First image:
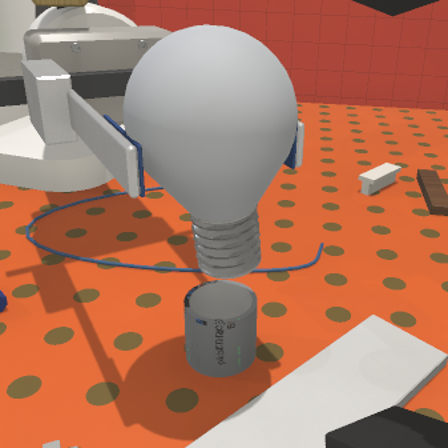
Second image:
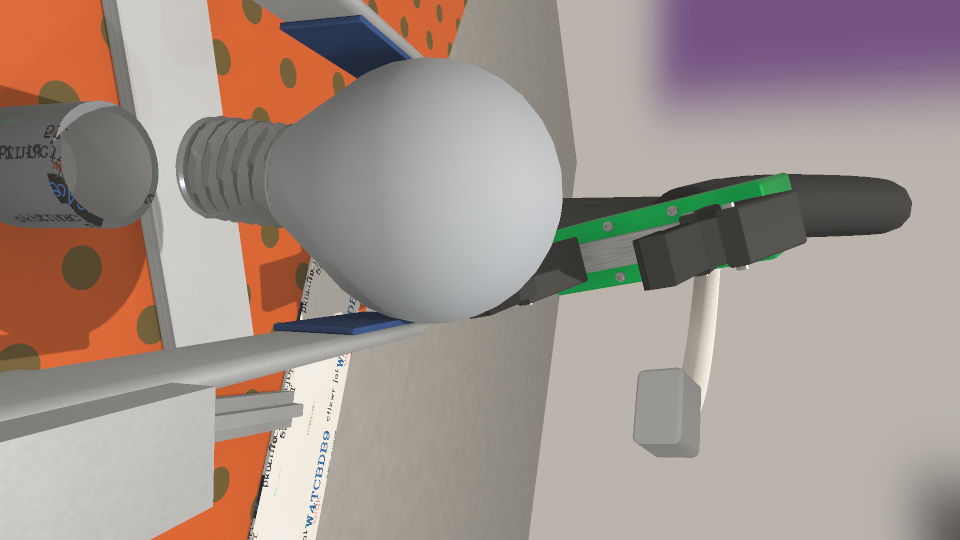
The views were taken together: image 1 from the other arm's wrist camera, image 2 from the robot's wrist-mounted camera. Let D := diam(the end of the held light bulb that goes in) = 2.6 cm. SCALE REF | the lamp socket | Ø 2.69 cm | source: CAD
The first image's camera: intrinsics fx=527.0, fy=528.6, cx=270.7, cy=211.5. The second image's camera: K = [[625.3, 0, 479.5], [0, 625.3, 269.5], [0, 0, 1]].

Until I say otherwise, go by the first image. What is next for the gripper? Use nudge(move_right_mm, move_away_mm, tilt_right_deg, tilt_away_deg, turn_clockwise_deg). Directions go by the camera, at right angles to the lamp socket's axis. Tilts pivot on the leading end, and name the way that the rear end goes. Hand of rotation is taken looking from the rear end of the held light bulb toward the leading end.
nudge(-3.8, 6.9, 6, 3, 0)
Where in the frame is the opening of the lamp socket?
[220, 300]
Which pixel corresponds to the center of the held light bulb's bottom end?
[230, 261]
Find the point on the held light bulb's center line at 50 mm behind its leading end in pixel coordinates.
[215, 143]
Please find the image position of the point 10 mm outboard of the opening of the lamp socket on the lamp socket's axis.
[220, 280]
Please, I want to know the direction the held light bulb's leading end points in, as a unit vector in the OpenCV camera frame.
[0.07, 0.87, 0.49]
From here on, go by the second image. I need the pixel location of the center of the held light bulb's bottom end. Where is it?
[210, 167]
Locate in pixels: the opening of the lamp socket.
[110, 165]
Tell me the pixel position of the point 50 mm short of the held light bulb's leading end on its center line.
[392, 189]
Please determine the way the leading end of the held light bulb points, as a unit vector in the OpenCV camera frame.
[-0.95, -0.14, 0.27]
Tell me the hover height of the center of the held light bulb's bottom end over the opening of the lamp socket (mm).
23 mm
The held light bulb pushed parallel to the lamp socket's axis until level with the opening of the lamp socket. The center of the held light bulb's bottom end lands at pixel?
[135, 169]
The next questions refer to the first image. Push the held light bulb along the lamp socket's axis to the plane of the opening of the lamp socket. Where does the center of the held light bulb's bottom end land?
[229, 309]
